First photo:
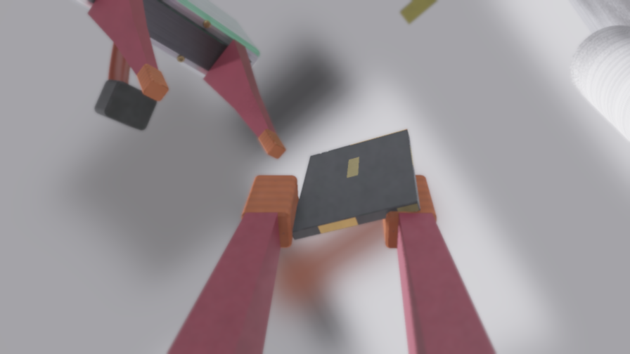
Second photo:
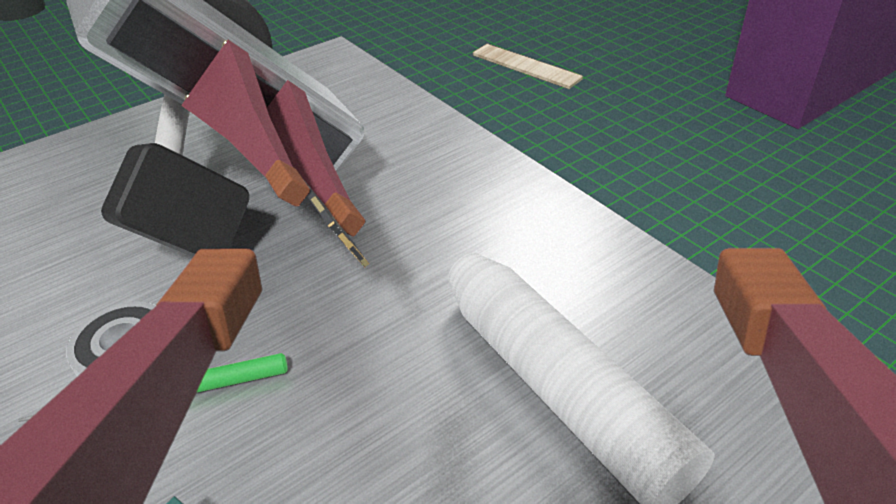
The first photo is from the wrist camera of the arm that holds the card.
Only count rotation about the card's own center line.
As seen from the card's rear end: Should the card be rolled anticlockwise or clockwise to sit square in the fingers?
clockwise
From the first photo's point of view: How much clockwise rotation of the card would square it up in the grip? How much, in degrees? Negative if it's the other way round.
18
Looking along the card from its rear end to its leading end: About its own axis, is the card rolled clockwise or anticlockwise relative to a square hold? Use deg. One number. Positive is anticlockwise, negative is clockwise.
18
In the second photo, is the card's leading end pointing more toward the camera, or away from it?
toward
